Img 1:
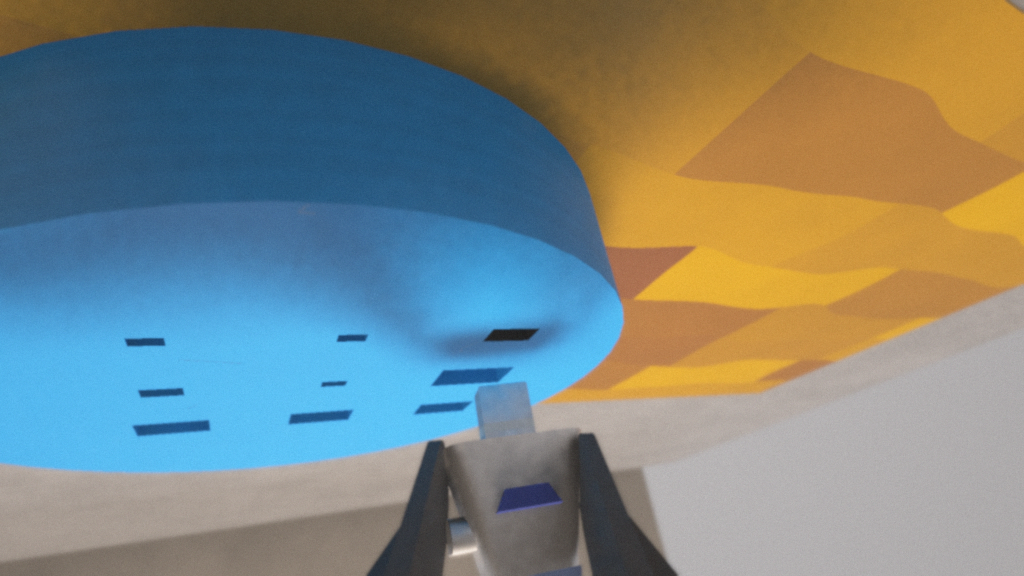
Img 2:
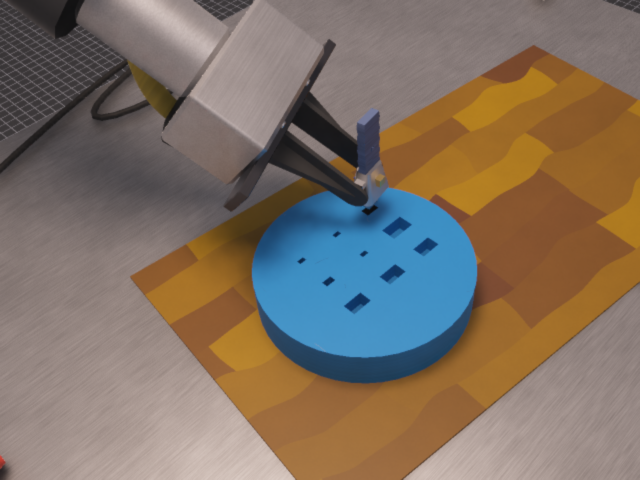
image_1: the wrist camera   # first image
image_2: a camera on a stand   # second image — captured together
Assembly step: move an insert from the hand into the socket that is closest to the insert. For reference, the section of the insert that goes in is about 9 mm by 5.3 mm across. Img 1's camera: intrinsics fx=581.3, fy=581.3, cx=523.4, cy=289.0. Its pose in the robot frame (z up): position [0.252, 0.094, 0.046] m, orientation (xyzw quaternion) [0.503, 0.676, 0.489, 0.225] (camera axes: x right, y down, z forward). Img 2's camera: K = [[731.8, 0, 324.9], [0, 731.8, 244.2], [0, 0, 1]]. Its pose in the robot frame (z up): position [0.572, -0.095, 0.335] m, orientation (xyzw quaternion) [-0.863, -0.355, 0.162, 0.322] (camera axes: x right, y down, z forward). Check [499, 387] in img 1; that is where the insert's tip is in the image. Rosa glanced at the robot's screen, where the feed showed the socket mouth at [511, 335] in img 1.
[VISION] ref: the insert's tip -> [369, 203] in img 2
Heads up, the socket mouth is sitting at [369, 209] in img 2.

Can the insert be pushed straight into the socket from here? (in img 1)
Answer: Not yet. Turn the insert 11° clockwise, as seen from its rear end. Shift the insert 4 mm right and 1 mm closer to the camera. Then push it straight in.

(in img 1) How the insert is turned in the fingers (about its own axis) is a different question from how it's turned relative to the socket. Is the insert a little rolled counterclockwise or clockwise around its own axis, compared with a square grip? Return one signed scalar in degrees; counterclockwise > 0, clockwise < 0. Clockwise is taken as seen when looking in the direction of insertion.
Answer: -12

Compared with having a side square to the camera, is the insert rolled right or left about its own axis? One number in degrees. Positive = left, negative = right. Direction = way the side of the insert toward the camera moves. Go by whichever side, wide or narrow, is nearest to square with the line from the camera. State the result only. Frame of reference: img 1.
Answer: -13
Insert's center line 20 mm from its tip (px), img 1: [518, 500]
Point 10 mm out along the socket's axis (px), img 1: [521, 385]
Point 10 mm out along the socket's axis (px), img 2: [369, 198]
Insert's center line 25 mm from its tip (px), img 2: [369, 173]
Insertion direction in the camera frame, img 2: [0.05, 0.67, 0.74]
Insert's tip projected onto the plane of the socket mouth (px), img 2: [370, 214]
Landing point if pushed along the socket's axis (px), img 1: [491, 341]
